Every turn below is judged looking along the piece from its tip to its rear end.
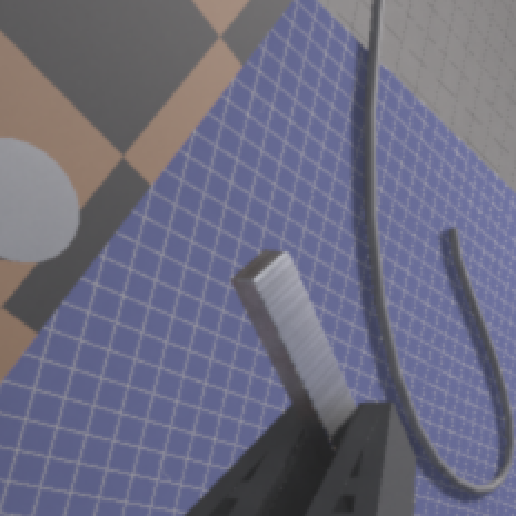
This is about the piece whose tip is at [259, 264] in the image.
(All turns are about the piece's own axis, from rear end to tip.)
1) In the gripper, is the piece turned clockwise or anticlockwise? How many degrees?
14 degrees clockwise
